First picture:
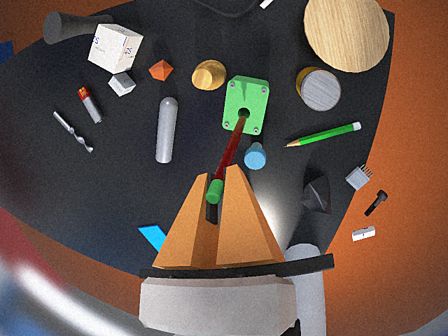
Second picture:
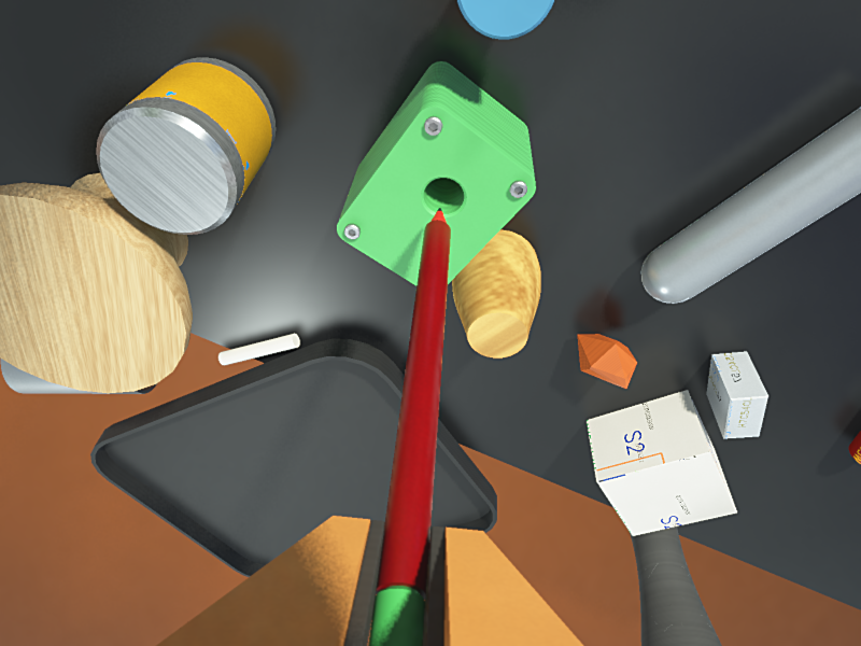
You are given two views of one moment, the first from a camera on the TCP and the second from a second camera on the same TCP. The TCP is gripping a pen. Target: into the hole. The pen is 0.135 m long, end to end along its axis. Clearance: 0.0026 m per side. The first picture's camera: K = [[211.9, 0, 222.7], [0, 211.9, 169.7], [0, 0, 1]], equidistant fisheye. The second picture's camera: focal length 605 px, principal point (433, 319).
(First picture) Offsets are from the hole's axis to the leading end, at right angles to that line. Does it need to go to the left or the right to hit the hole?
left
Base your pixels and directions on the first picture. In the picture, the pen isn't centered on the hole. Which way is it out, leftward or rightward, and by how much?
Rightward, 1.0 mm
